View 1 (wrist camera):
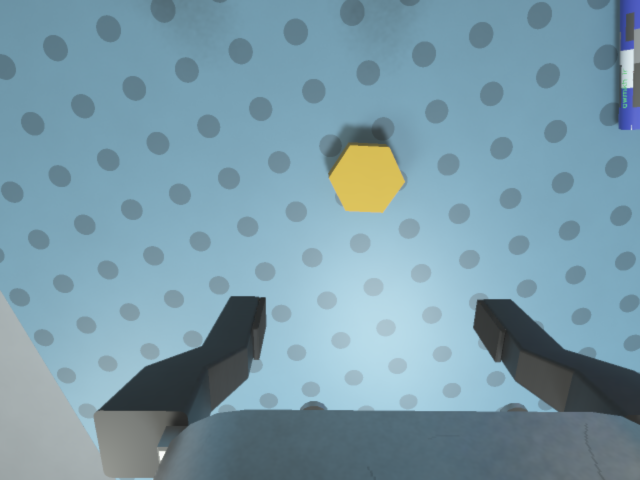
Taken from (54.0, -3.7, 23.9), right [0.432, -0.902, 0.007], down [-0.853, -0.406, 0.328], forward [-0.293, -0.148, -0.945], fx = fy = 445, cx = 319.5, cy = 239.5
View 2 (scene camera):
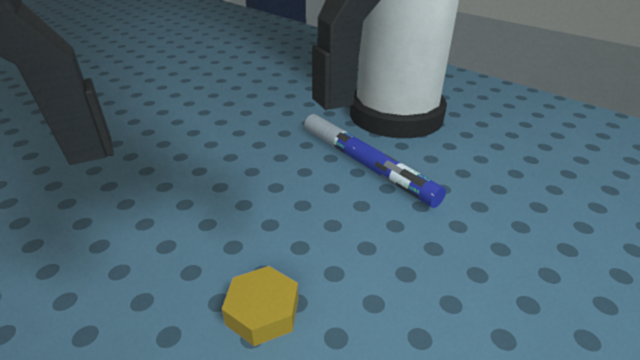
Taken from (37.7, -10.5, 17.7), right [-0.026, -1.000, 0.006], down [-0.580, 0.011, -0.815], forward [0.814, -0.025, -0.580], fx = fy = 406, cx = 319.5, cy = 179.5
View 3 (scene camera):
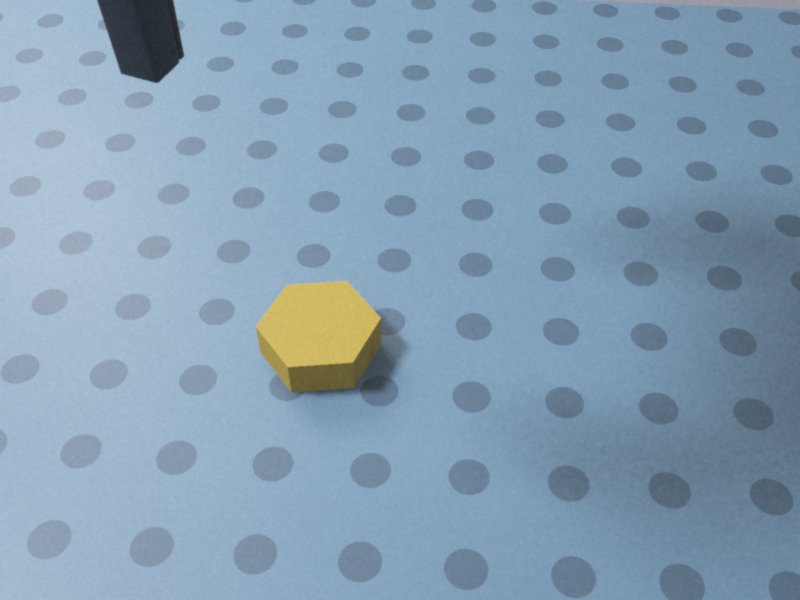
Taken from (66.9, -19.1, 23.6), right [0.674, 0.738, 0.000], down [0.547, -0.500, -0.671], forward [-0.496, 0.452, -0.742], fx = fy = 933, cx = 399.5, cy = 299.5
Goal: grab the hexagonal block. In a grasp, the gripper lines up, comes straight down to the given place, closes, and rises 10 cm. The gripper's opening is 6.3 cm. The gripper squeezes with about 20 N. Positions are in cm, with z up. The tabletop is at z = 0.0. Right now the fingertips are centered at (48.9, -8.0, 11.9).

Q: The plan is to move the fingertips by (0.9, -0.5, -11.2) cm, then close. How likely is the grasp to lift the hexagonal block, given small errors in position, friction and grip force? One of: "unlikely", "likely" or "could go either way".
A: could go either way
